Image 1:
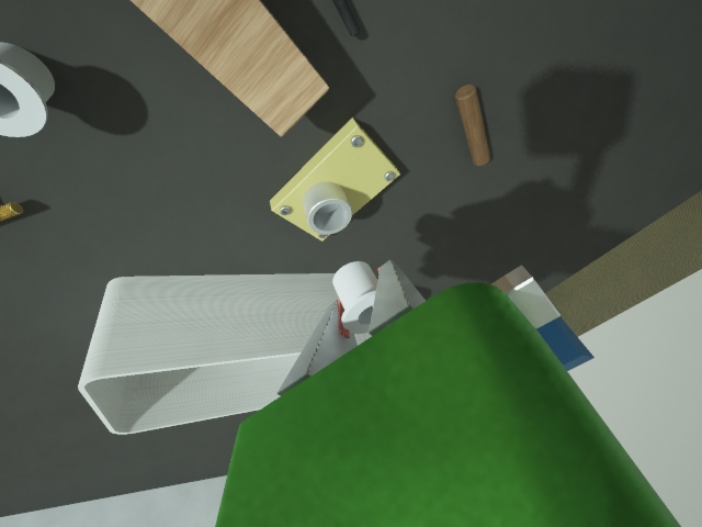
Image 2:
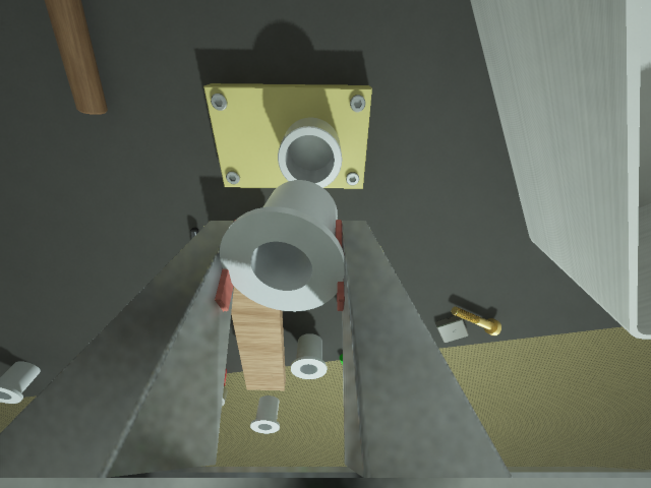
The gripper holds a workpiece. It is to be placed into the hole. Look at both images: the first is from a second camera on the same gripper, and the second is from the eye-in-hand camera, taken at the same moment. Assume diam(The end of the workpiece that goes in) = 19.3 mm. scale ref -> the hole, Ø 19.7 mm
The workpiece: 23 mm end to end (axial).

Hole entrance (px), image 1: (330, 217)
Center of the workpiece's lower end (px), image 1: (352, 276)
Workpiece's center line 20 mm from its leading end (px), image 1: (368, 308)
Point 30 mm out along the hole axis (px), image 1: (344, 256)
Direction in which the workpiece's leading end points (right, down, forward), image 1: [-0.36, -0.66, 0.66]
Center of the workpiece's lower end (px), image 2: (302, 213)
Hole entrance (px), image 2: (309, 160)
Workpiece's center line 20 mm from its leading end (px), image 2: (285, 257)
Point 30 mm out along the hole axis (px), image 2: (305, 192)
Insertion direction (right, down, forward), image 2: [0.00, -0.57, 0.82]
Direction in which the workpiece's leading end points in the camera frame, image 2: [0.12, -0.57, 0.82]
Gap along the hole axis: 43.8 mm
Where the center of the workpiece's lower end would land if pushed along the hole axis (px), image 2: (309, 160)
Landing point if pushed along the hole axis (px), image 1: (330, 217)
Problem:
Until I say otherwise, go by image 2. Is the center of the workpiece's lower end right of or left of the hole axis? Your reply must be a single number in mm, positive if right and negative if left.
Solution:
-0.1
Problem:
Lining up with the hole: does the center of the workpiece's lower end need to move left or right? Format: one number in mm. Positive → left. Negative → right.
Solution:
-0.1
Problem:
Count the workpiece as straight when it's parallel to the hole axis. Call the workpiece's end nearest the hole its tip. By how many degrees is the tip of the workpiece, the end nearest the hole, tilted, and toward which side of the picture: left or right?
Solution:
7° to the right
